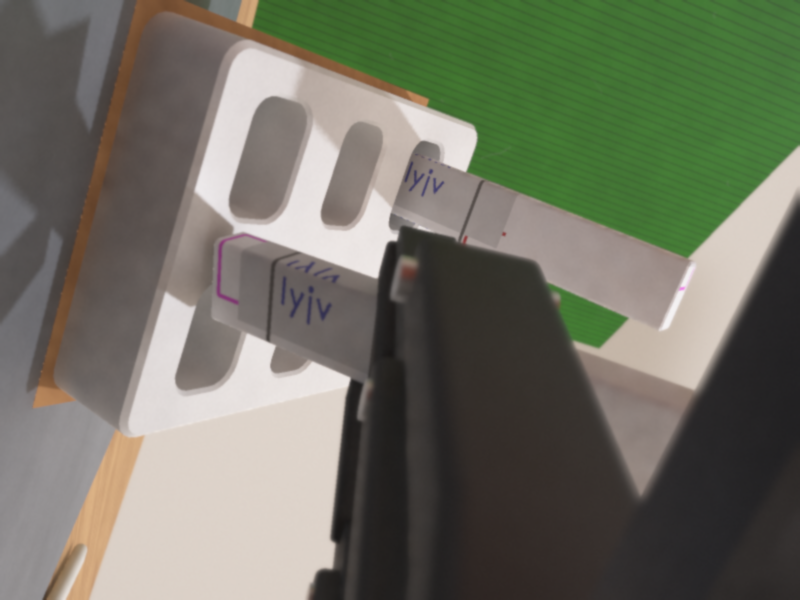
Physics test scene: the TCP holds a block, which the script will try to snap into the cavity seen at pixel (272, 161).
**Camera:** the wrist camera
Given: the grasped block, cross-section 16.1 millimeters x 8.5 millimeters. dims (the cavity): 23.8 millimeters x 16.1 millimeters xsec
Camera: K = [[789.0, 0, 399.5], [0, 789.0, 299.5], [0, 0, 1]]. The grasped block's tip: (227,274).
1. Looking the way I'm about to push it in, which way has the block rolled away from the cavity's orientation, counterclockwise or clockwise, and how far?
Counterclockwise, 13°.

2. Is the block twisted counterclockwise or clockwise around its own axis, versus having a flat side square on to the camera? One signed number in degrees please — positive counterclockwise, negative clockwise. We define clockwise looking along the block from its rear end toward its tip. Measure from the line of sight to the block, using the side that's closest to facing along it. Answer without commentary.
28

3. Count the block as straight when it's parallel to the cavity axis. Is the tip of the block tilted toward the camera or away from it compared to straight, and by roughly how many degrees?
Away from the camera, 2°

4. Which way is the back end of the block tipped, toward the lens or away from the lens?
Toward the lens

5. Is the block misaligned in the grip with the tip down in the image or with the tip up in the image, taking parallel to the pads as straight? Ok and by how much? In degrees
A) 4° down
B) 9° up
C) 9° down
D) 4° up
C

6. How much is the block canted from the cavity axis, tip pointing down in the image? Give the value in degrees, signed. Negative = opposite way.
6
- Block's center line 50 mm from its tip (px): (458,365)
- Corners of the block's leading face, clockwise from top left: (214,240), (243,232), (239,306), (211,317)
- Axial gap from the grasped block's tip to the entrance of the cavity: 2 mm
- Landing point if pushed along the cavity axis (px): (218,269)
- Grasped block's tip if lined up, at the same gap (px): (281,165)
